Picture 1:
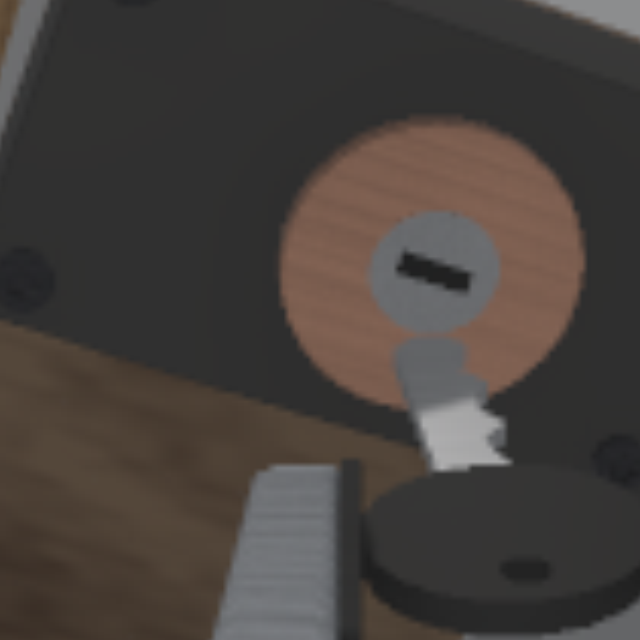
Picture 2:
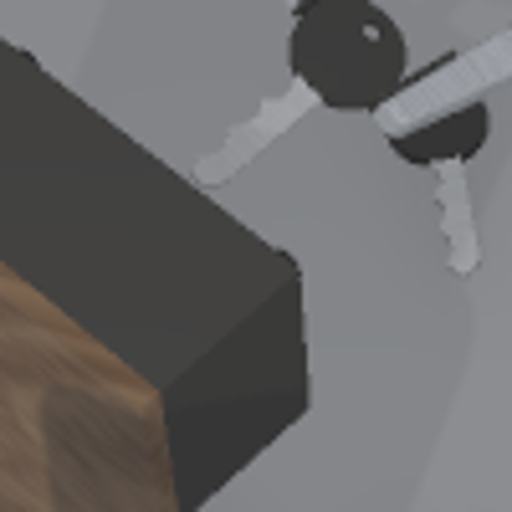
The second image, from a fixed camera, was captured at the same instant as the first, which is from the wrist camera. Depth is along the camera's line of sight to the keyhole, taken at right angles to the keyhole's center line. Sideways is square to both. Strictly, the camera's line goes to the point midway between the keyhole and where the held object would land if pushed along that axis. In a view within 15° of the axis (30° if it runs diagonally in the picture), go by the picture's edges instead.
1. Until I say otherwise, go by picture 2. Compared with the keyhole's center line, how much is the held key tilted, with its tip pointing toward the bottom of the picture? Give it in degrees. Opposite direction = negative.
0.1
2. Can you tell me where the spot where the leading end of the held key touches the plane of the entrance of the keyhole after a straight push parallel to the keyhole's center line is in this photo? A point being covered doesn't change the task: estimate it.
(156, 215)
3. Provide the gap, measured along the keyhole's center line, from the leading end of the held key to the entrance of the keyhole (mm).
11
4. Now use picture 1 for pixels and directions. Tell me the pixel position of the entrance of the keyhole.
(434, 272)
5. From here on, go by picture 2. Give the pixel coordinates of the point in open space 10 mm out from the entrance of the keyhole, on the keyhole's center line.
(188, 168)
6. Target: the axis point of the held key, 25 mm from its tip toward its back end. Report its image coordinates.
(287, 103)
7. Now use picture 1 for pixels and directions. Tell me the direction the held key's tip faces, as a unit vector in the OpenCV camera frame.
[-0.12, -0.22, 0.97]
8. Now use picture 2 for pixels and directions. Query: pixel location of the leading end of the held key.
(196, 180)
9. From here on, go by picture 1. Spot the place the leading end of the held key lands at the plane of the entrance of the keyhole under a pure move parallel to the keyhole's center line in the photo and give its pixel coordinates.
(411, 304)
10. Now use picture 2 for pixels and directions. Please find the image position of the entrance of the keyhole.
(150, 199)
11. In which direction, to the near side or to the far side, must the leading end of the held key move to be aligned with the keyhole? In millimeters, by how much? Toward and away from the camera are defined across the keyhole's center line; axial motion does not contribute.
3 mm to the near side
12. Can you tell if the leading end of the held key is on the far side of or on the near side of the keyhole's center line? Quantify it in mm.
3 mm to the far side
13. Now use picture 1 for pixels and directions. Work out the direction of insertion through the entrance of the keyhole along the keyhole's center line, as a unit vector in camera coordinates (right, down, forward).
[-0.12, -0.22, 0.97]
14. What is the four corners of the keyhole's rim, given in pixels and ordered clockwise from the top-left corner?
(403, 250), (474, 273), (465, 294), (394, 272)
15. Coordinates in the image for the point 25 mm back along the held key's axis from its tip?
(471, 454)
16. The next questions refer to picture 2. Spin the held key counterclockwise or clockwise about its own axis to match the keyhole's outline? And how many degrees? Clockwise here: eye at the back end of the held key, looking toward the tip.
22.1° clockwise
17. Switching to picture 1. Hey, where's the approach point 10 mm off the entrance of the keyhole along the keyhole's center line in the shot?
(450, 308)
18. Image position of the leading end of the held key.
(427, 344)
